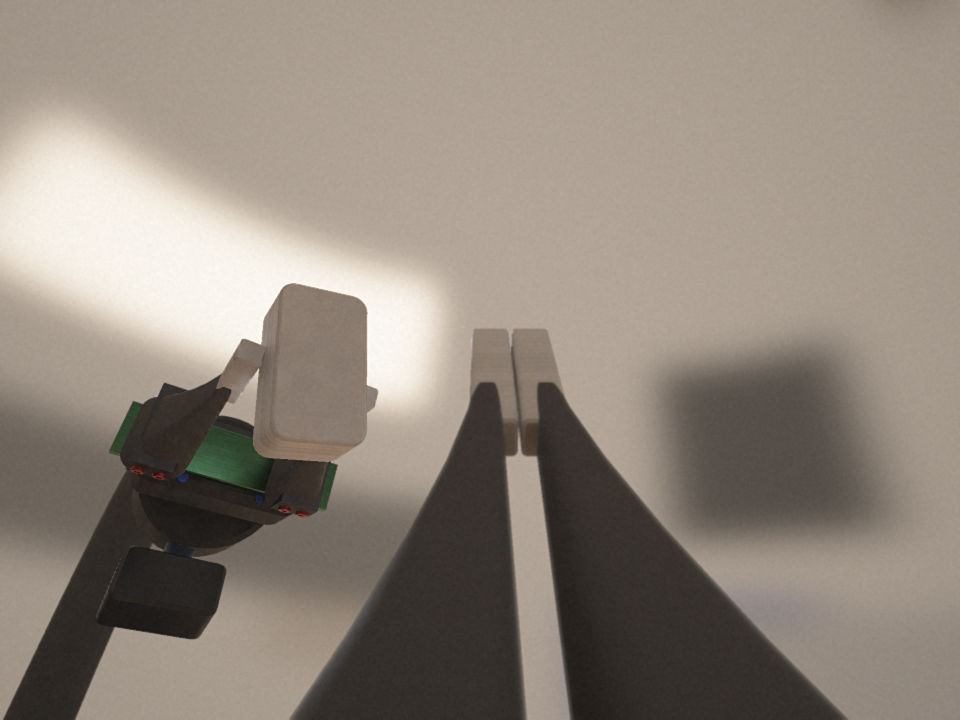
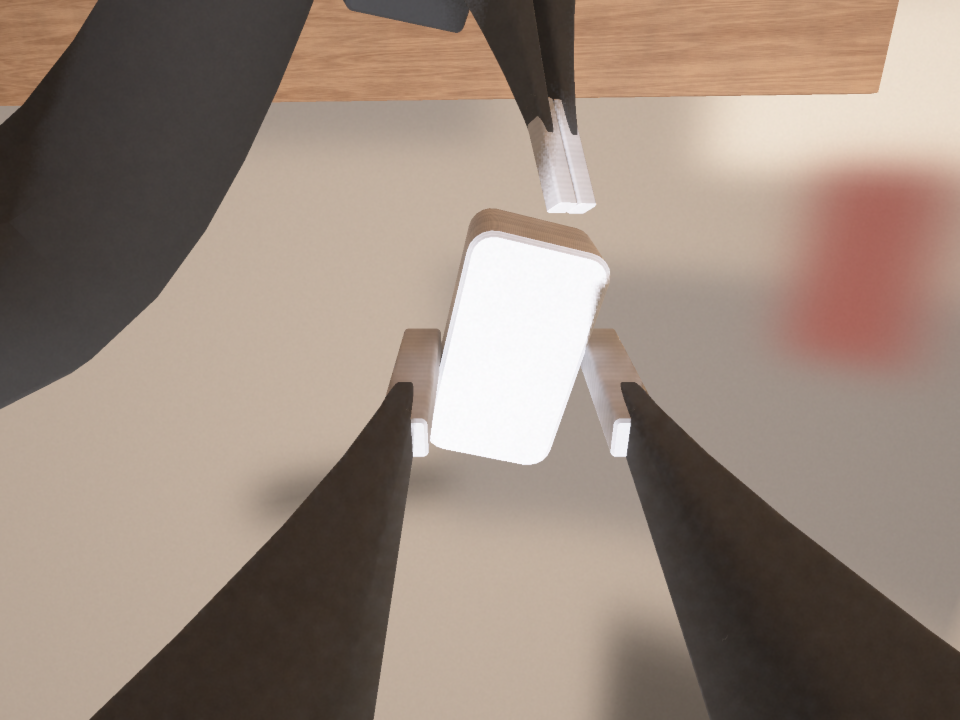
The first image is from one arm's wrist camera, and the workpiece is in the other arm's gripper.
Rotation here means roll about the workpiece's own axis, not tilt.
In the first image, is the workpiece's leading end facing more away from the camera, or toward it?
toward
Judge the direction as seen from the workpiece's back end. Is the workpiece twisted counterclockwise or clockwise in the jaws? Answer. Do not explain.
clockwise
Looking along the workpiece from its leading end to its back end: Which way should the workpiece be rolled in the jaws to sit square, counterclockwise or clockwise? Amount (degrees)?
14° clockwise
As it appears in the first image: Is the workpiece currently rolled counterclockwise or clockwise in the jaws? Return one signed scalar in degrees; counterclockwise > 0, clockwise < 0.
14
